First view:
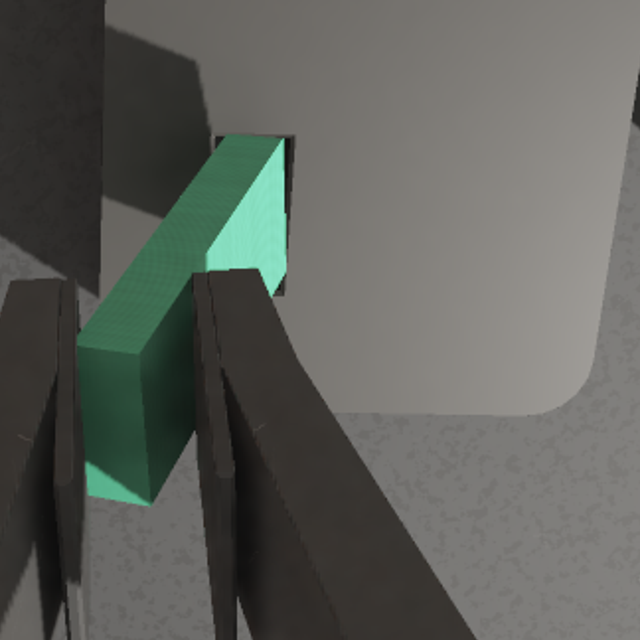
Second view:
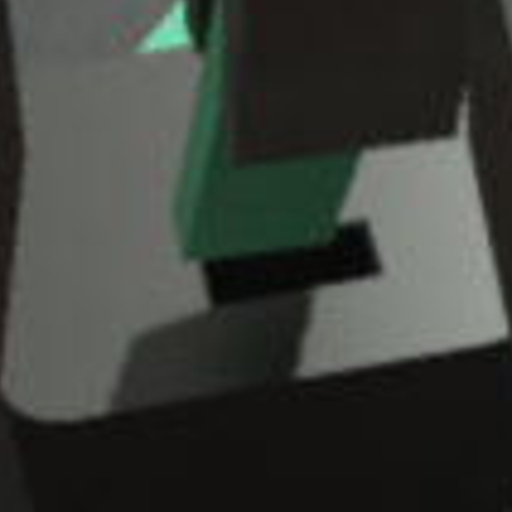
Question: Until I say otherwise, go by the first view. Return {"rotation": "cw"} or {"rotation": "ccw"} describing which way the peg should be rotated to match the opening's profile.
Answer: {"rotation": "cw"}

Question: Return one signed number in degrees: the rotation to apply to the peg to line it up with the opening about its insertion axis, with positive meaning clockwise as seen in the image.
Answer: 4

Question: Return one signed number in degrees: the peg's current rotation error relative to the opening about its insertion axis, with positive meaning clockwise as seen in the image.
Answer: -4

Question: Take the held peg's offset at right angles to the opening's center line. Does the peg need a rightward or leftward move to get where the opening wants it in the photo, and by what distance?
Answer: Leftward, 1.5 mm

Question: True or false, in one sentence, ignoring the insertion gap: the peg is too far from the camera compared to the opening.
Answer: False, it is not too far from the camera.

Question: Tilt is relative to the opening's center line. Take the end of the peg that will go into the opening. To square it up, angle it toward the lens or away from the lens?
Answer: Away from the lens

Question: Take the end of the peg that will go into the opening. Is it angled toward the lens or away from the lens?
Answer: Toward the lens

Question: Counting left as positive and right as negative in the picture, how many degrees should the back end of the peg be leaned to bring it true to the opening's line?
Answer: -24°

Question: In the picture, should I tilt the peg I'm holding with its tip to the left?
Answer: Yes
